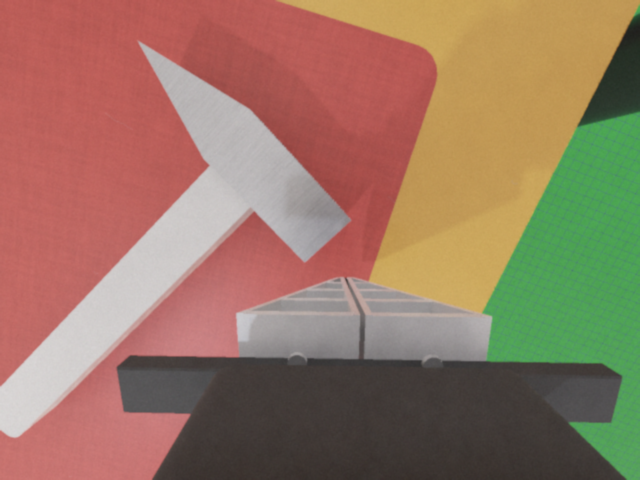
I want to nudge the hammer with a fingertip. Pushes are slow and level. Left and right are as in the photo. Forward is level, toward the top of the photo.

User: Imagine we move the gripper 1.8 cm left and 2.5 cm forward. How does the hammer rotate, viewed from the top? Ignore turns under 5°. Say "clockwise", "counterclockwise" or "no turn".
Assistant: no turn

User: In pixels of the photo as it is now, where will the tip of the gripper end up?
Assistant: (310, 245)

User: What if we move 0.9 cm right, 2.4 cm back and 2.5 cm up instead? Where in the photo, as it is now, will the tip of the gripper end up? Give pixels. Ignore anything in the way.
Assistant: (369, 367)

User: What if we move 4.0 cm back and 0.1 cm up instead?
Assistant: (343, 363)

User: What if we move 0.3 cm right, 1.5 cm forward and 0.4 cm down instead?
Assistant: (351, 262)
